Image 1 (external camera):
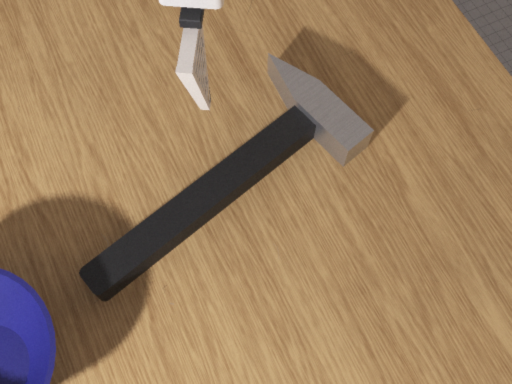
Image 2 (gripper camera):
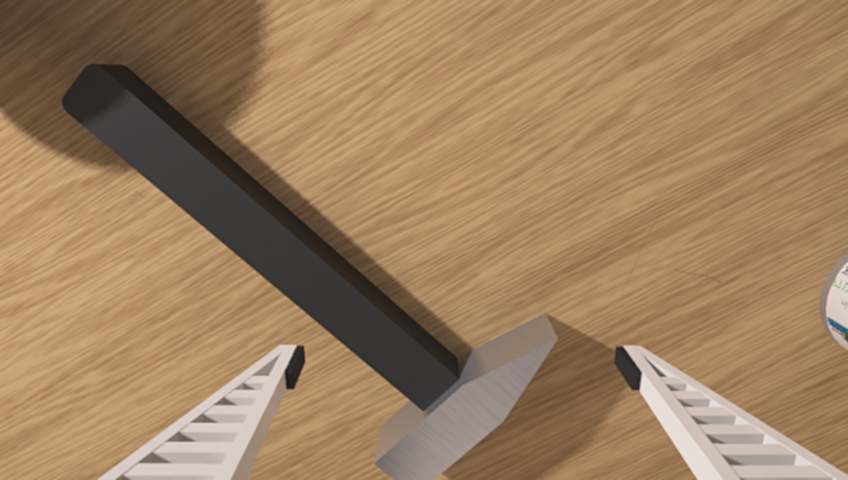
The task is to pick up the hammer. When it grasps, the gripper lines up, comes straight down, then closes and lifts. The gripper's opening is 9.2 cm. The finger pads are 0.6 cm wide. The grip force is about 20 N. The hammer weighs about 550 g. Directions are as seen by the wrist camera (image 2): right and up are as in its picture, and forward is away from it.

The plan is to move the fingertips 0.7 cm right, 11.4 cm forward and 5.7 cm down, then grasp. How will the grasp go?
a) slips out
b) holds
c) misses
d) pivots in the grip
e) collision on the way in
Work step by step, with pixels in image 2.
Open fingertips: (368, 418) and (549, 419)
Their height above the table: 0.9 cm
Way in: clear.
The fingers overlap it by 1.8 cm from their tips.
Width at the pads: 3.9 cm
Once gripped, the pads press on it about 25° from head-on.
Weight: about 550 g
Center of mass: (436, 391), 1.8 cm horizontally from the middle of where it's gripped
That's more twist than the pads can resist.
Answer: d

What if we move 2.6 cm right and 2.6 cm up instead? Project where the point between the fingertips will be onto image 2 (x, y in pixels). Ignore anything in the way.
(546, 266)

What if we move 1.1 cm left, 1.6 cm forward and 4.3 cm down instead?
(423, 475)

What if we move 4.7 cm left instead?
(301, 353)
